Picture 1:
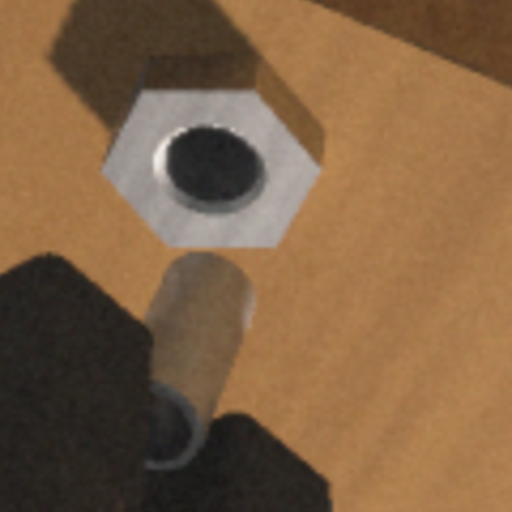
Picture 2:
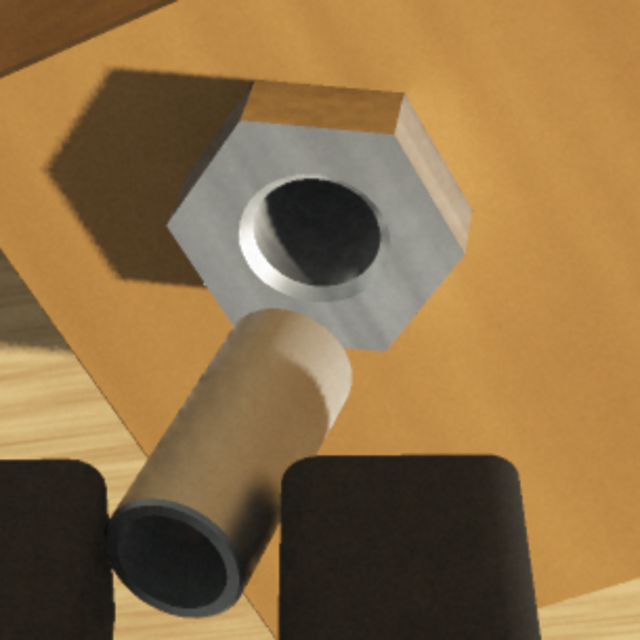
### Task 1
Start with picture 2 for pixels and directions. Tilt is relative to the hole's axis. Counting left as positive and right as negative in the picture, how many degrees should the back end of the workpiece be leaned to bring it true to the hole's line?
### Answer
-10.5°
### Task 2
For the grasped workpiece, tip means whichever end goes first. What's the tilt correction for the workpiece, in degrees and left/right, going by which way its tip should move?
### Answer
10.5° left
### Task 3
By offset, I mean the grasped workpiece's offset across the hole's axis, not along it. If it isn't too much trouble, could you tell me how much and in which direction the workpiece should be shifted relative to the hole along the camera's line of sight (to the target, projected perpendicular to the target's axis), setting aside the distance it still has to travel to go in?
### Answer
1.7 mm away from the camera
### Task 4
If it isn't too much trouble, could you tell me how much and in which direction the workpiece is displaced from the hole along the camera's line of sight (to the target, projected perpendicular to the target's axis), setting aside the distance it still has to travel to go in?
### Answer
1.7 mm toward the camera
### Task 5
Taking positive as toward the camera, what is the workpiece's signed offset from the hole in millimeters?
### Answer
+1.7 mm
